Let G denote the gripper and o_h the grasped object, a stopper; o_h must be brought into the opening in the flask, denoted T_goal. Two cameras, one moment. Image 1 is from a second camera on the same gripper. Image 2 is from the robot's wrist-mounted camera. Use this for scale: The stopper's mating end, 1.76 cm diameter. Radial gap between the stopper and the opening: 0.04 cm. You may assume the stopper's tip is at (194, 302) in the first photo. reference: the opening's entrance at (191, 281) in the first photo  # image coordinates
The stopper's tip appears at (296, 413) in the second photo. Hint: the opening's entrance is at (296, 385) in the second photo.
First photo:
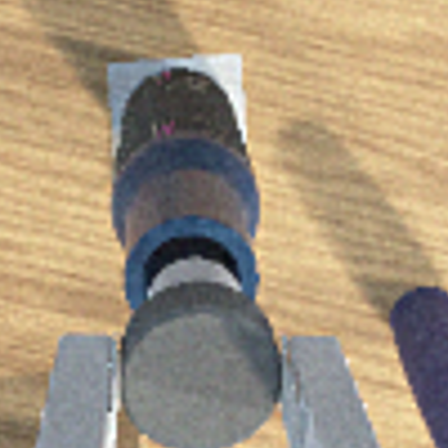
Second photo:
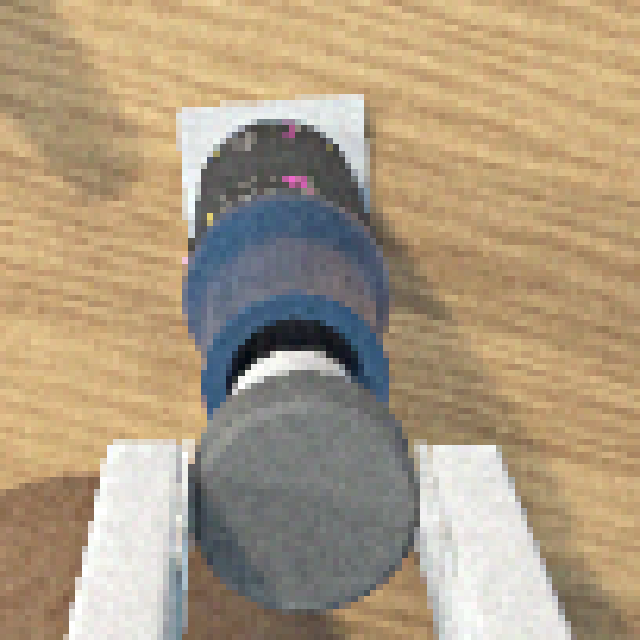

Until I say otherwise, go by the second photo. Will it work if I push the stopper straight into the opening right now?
Yes. It's lined up and straight, so slide it straight in.
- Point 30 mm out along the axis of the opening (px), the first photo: (196, 348)
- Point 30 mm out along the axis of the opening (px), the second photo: (304, 466)
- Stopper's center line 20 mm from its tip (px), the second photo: (302, 470)
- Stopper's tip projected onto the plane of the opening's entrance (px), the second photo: (293, 386)
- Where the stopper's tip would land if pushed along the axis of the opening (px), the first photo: (192, 280)
